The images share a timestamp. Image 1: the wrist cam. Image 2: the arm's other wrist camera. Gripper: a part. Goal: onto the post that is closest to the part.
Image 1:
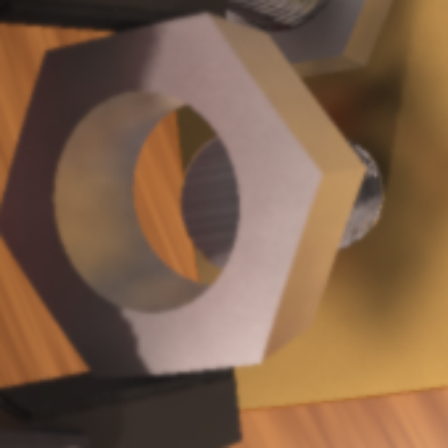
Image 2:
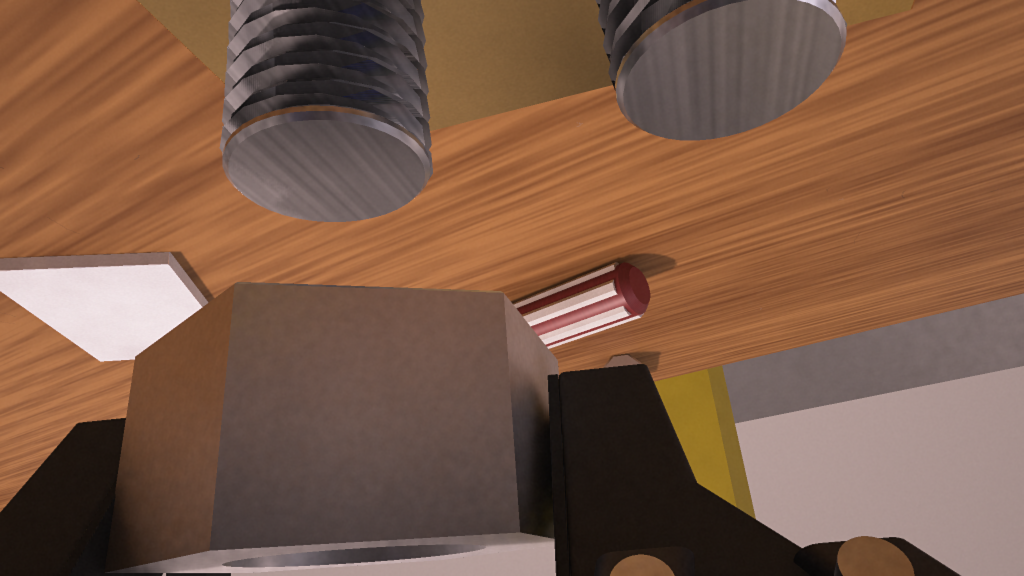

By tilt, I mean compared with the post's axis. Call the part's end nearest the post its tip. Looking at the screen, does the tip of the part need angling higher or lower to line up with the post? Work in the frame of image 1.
Lower
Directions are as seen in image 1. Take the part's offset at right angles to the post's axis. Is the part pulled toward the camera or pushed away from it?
pulled
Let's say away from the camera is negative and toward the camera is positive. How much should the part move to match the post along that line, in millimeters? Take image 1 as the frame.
-3.8 mm
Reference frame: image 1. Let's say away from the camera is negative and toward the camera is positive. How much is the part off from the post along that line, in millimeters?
+3.8 mm
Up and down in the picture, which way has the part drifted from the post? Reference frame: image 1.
Up
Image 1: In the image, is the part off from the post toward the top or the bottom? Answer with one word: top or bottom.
top
